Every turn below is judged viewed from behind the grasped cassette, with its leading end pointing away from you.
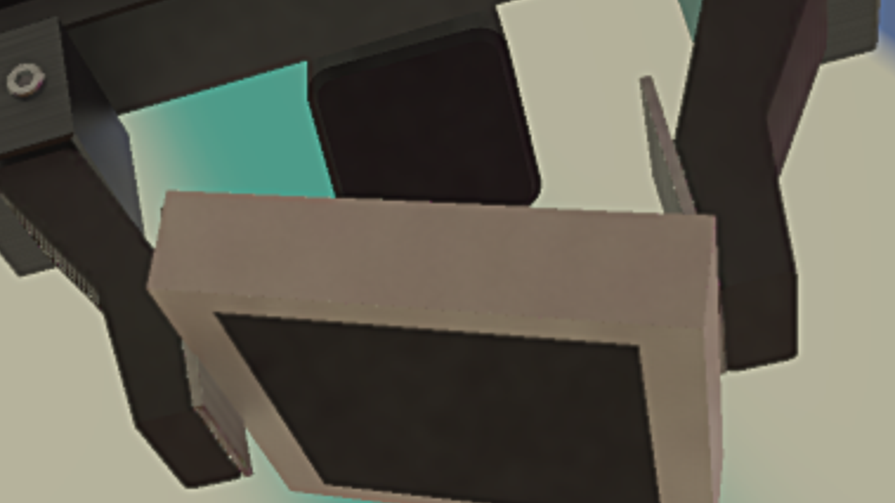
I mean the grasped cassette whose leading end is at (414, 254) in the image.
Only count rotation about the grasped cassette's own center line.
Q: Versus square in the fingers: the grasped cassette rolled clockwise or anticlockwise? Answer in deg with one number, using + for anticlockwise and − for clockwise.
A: 20

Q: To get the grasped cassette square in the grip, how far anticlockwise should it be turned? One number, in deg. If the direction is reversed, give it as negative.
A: -20
